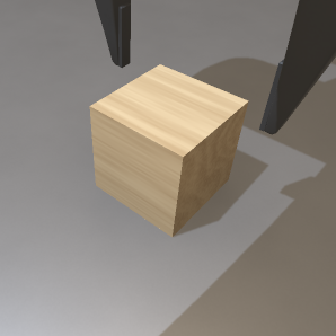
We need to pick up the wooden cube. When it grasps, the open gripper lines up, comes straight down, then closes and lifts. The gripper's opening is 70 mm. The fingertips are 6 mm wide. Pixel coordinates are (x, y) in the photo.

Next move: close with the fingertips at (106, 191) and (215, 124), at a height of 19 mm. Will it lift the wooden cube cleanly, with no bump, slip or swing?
Yes.
